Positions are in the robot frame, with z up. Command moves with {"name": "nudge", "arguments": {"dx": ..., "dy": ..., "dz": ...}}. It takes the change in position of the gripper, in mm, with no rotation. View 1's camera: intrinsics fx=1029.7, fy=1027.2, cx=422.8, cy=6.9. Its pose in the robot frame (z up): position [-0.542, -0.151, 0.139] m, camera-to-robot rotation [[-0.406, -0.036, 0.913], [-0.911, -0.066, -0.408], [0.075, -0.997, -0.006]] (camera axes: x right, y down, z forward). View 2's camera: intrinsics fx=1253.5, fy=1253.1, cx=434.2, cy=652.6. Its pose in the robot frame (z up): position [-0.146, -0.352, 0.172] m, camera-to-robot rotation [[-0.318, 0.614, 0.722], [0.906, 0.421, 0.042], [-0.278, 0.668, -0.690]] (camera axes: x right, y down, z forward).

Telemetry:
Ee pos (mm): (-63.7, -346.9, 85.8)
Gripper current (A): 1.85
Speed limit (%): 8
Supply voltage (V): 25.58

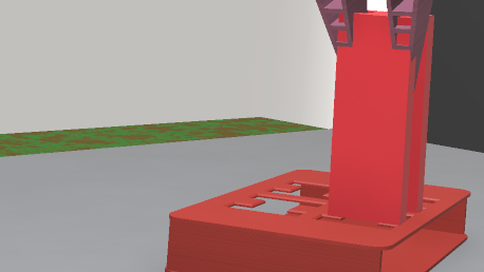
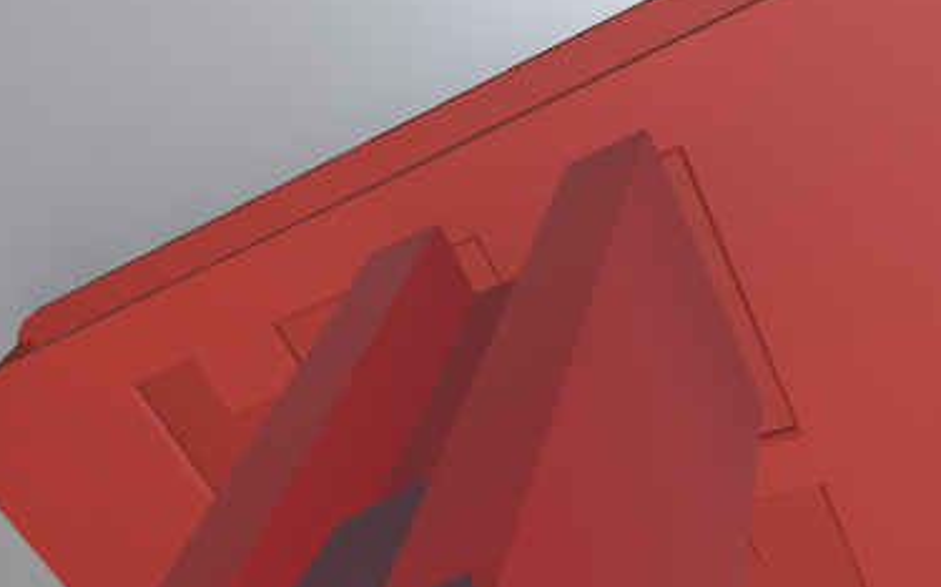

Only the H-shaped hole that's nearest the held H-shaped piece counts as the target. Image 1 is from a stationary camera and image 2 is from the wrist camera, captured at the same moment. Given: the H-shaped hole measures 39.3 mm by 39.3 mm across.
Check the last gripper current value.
1.85 A

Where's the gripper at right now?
(-63.7, -346.9, 85.8)

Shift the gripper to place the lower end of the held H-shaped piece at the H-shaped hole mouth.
{"name": "nudge", "arguments": {"dx": 3.4, "dy": 4.8, "dz": -3.1}}
